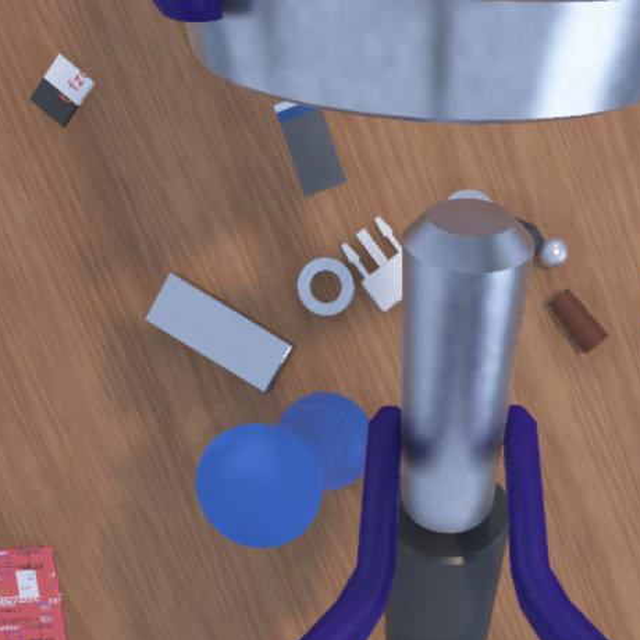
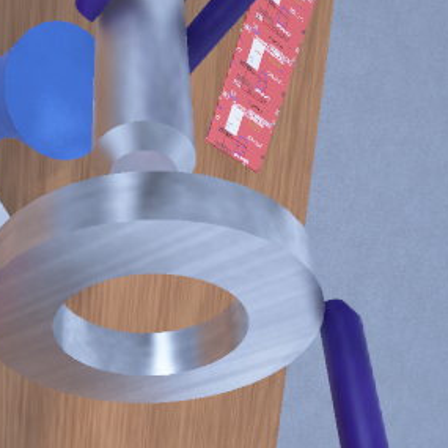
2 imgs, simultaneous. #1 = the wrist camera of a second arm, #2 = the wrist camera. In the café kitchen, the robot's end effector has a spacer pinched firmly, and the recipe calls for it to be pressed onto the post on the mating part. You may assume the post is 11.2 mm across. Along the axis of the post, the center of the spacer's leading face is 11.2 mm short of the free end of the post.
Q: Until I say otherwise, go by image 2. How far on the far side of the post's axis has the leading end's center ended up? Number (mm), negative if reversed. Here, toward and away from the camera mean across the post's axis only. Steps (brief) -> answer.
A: Image 2: leading end at (149, 285), post at (143, 175)
Image 1: leading end at (438, 48), post at (470, 216)
Let g be the gap along the axis, d the offset away from image 2's camera, and s the offset to the right in image 2
s ≈ 0.3 mm
In image 2 it looks 11.0 mm out along the axis: 0.72 g + 0.69 d = 11.0
In image 1 it looks -3.3 mm across the axis (right is positive): -0.75 d - 0.66 s = -3.3
Solving: g = 11.3 mm, d = 4.1 mm
Answer: 4.1

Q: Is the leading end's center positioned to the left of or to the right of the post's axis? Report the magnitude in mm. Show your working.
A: Leading end at (149, 285), post at (143, 175)
Gap along the axis ≈ 11.2 mm
Pushed straight on, it lands at (147, 201)
Its miss has a component of 2.8 px to the right
Scale that way ≈ 9.23 px/mm
Offset = 2.8 / 9.23 = 0.3 mm
Answer: 0.3 mm right
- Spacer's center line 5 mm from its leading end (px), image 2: (150, 327)
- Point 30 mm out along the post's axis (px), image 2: (149, 444)
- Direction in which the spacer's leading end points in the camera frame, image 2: [-0.02, -0.85, 0.52]
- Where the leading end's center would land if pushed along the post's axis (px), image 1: (432, 200)
